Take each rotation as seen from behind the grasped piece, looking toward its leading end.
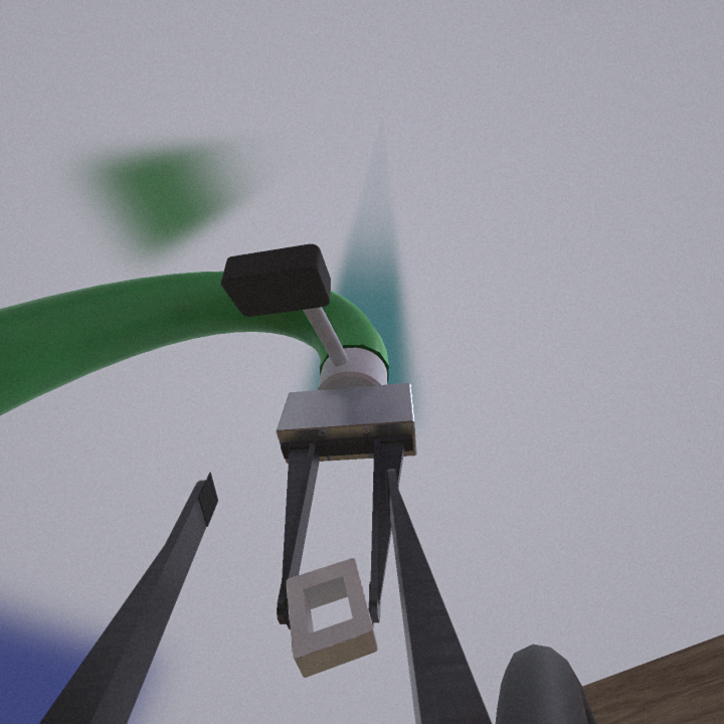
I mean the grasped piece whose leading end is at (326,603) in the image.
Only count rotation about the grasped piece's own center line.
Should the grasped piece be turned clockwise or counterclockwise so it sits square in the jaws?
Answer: Counterclockwise
